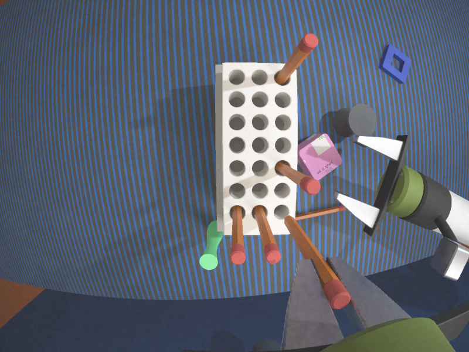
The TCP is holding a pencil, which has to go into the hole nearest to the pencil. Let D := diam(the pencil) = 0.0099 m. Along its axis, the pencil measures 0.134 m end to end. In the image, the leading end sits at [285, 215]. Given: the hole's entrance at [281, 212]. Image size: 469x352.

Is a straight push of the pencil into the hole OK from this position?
No. Move the pencil 3 mm toward the bottom of the picture. Then guide it straight in.

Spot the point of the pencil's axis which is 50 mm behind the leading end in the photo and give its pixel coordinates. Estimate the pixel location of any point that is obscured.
[298, 235]

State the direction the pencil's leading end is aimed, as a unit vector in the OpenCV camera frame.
[-0.01, -0.15, 0.99]

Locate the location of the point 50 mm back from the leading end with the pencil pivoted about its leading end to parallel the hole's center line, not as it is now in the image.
[298, 235]
